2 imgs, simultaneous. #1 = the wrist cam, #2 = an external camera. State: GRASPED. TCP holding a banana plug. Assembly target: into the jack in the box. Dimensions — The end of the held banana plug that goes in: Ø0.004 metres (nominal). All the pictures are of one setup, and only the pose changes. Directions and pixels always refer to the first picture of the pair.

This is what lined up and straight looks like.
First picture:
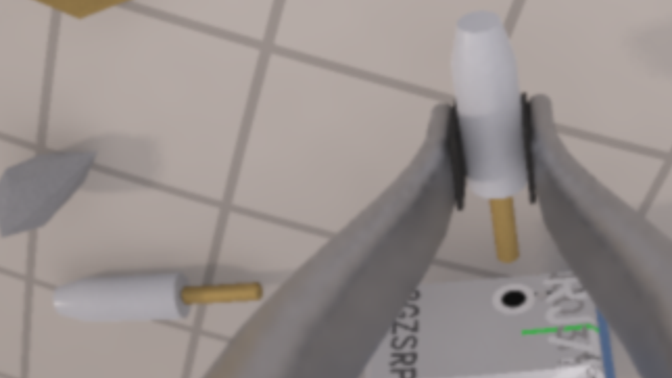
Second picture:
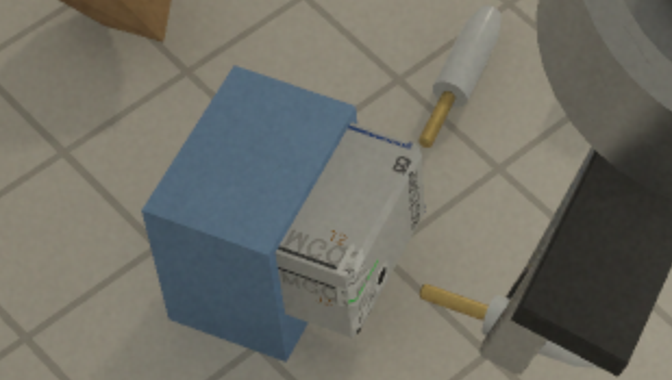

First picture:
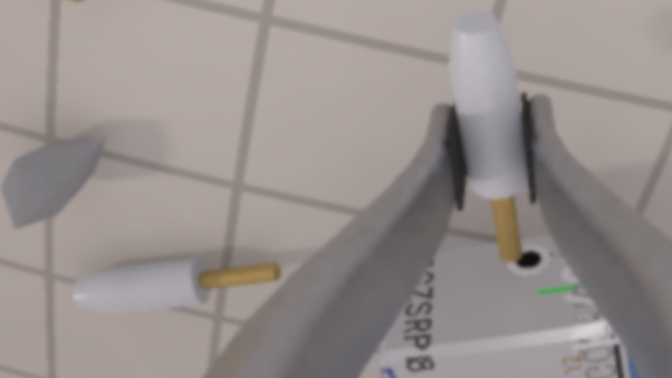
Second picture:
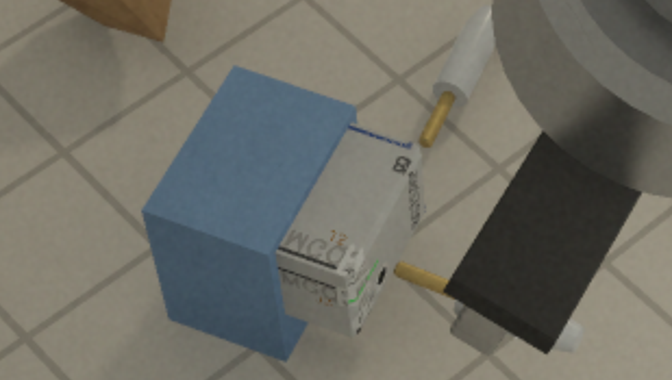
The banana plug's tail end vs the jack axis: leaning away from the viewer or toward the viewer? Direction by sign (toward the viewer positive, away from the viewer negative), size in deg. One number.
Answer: +1
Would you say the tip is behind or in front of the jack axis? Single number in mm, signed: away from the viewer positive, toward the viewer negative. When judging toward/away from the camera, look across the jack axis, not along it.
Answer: -1.2

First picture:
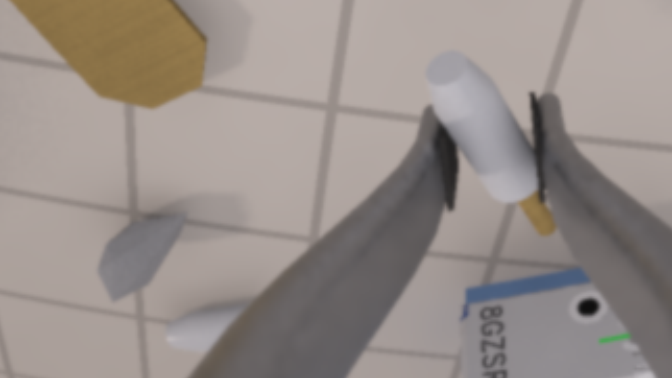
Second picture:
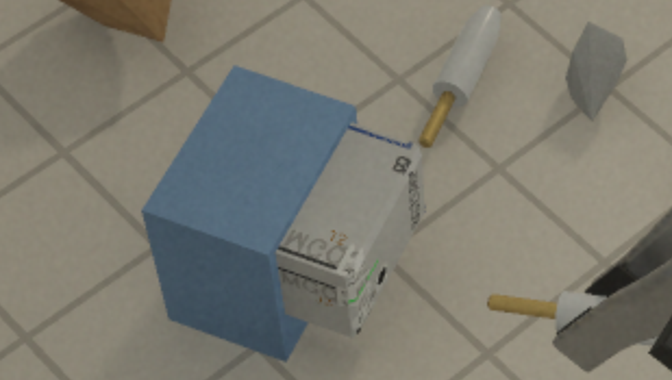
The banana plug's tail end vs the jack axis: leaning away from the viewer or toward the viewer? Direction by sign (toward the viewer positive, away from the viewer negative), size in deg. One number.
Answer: +7

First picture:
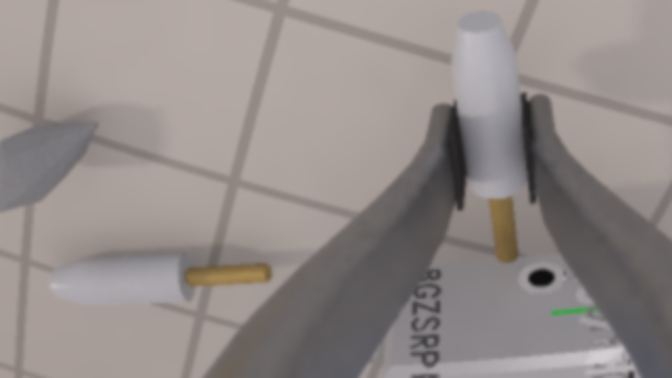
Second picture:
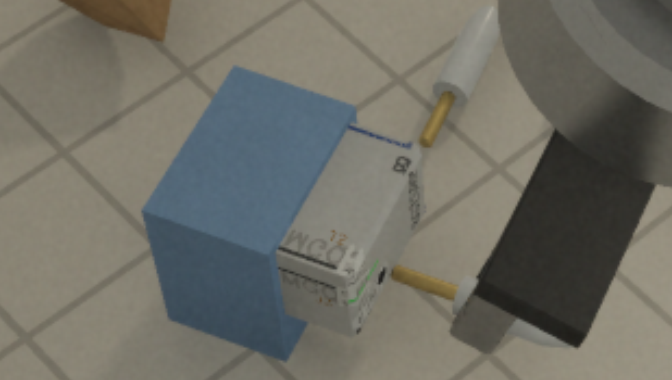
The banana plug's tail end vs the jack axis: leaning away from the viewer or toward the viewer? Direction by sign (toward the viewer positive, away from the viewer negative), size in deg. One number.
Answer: 0
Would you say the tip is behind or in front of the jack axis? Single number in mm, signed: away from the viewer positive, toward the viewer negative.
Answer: +5.9
